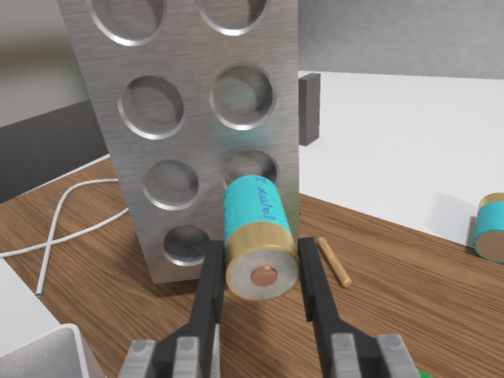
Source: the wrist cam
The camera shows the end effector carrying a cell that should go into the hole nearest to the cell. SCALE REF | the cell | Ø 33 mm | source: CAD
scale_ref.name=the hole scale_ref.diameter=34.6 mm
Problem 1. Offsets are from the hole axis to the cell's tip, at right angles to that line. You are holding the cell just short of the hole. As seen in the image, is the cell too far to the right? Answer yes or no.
No
